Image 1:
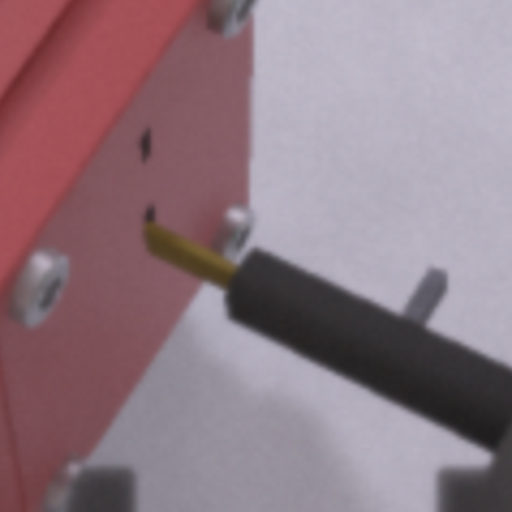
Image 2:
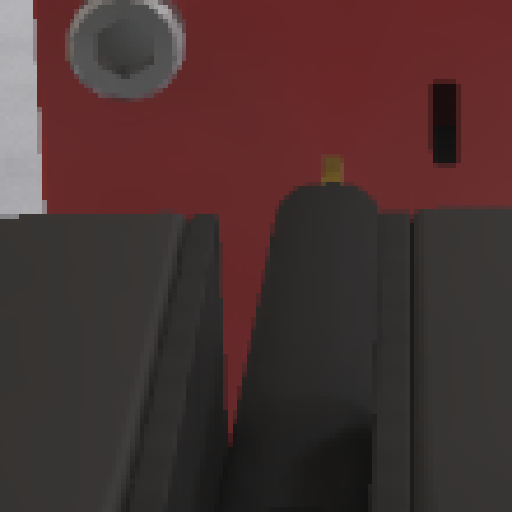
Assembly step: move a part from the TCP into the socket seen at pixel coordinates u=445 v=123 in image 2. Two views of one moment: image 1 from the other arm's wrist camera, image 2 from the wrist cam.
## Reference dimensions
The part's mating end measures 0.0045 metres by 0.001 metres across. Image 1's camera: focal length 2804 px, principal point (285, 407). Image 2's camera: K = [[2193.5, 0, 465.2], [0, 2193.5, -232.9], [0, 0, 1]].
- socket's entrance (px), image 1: (145, 145)
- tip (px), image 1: (147, 236)
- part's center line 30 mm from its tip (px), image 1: (455, 387)
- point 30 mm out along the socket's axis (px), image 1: (451, 305)
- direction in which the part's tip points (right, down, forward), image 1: [-0.87, -0.44, 0.24]
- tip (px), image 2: (334, 192)
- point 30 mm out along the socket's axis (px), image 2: (455, 364)
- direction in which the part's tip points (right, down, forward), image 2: [-0.03, -0.13, 0.99]
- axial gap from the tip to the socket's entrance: 3.9 mm
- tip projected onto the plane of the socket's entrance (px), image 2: (336, 166)
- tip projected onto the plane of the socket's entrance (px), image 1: (108, 215)

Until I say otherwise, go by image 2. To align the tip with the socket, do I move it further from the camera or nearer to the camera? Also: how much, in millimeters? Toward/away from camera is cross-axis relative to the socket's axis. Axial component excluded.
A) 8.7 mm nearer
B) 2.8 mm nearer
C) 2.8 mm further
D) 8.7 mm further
B

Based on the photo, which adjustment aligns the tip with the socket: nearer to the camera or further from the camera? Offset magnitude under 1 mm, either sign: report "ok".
nearer

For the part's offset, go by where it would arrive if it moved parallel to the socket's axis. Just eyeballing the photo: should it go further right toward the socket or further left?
It should go further right.

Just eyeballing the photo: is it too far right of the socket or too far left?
It's too far left.

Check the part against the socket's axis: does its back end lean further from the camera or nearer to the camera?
nearer

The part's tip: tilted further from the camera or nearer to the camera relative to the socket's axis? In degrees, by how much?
further, 4.1°

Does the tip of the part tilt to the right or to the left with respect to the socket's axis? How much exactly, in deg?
left, 0.1°

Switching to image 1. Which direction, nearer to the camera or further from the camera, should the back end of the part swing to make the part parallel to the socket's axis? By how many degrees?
further, 3.7°

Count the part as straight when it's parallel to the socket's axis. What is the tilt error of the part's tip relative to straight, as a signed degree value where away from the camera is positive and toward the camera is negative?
+3.7°
